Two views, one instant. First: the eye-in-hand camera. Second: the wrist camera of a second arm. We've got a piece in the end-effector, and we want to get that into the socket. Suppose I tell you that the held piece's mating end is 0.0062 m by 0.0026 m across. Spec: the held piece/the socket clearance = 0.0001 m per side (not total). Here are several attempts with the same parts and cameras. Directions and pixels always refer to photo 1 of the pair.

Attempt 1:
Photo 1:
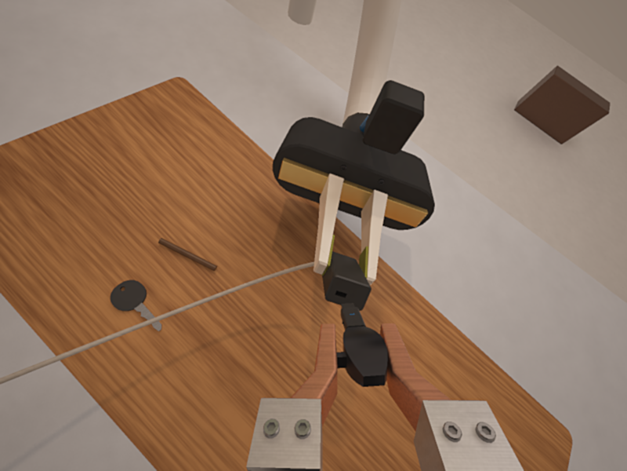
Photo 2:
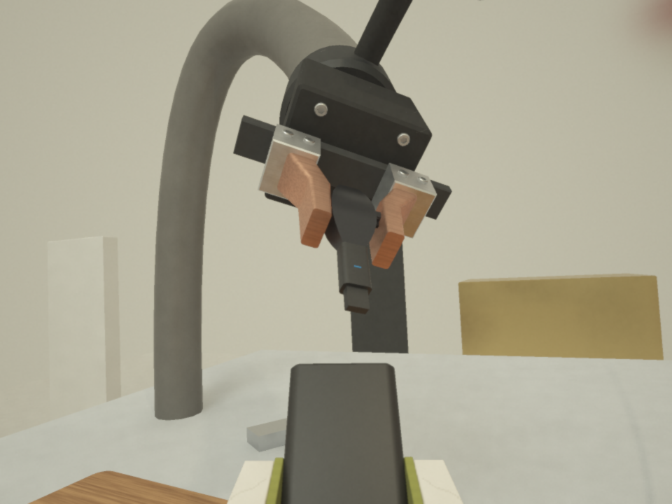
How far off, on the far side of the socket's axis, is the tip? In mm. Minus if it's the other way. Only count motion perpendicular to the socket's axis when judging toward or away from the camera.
-2.5

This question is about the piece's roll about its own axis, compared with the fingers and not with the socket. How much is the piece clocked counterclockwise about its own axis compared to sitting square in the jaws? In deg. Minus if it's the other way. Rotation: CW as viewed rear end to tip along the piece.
0

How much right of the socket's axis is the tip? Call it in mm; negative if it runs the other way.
1.6

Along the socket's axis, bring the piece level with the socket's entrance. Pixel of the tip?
(342, 289)

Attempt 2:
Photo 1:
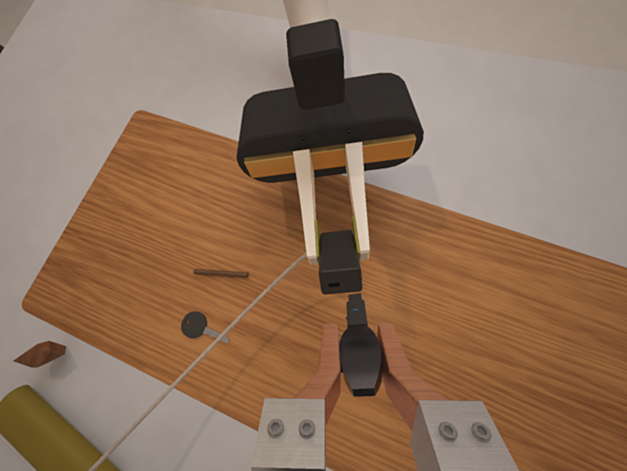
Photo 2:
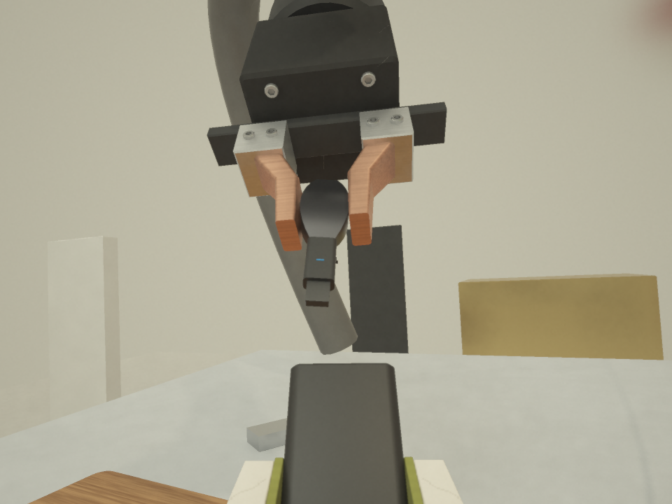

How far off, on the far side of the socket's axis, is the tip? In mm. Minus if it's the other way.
-6.4

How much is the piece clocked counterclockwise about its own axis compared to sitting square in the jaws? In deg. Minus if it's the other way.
9

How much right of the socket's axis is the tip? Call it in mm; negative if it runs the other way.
10.2

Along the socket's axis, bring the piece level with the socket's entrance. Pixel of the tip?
(351, 274)

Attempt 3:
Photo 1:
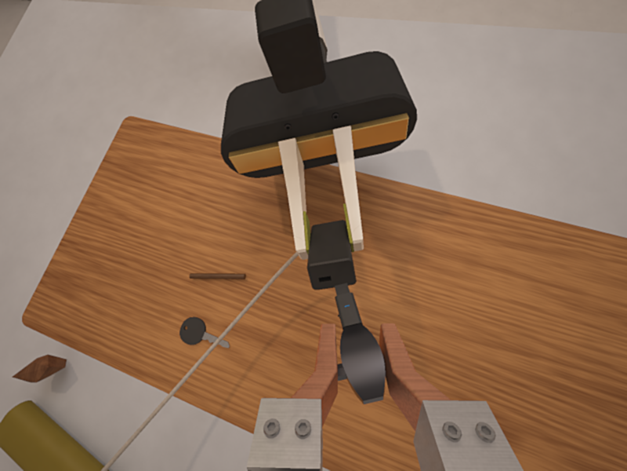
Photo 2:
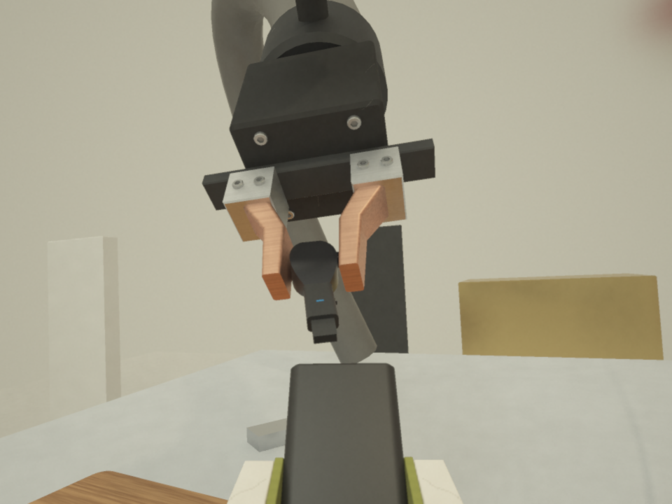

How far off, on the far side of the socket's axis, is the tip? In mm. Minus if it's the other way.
-3.3

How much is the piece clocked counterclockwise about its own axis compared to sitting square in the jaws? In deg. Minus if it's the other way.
8

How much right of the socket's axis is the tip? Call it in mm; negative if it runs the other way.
7.7

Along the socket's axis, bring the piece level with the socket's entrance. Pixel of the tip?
(339, 273)

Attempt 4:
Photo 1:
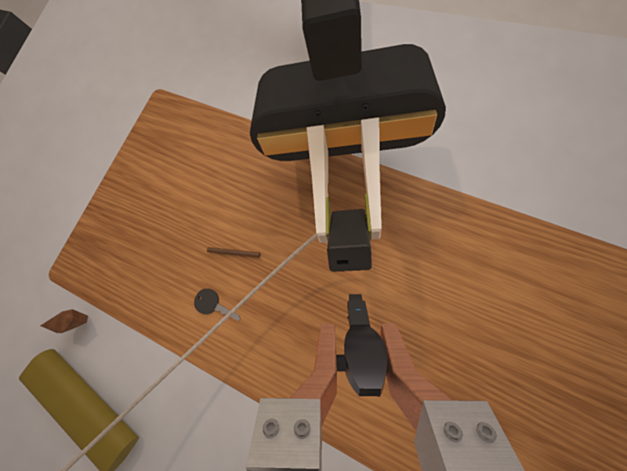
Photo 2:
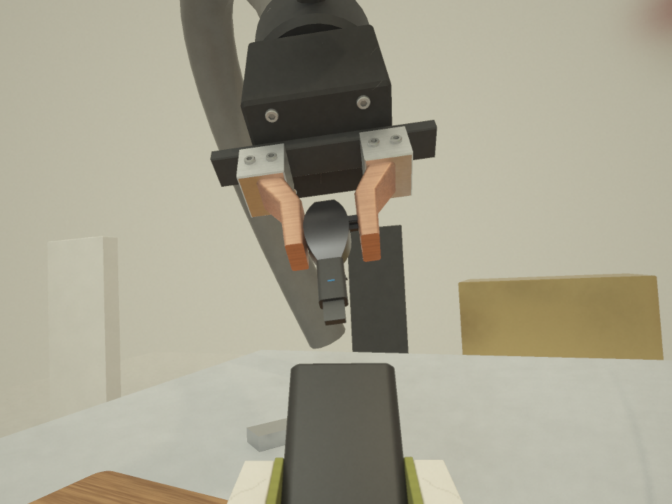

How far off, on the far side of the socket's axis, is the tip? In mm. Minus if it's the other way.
5.6

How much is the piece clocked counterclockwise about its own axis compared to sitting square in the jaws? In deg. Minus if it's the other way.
0

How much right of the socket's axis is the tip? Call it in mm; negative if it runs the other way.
6.1

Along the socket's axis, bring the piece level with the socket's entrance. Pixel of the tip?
(353, 270)
